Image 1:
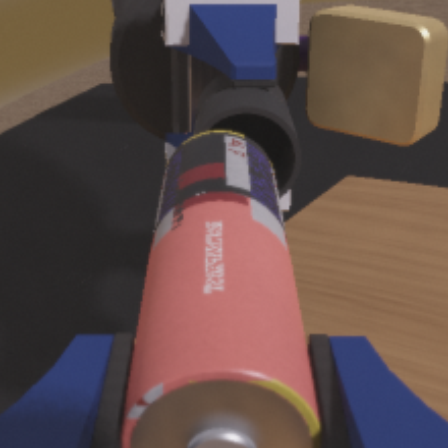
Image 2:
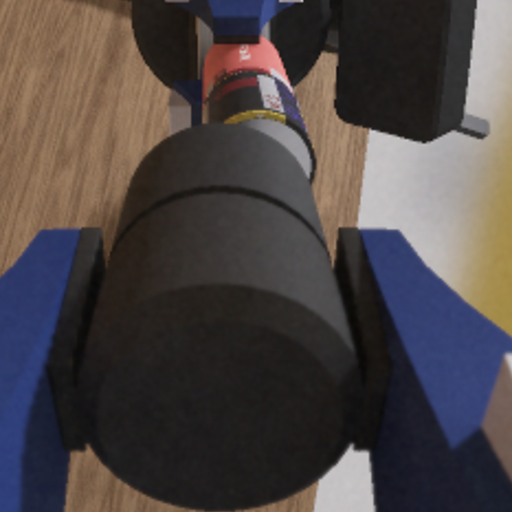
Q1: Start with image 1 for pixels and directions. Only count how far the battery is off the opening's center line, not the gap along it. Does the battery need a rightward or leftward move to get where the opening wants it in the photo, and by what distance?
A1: Rightward, 5.1 mm

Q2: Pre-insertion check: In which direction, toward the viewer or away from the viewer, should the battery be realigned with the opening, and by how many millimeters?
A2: Away from the viewer, 6.5 mm

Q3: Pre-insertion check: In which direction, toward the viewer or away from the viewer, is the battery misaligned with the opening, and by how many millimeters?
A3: Toward the viewer, 6.5 mm
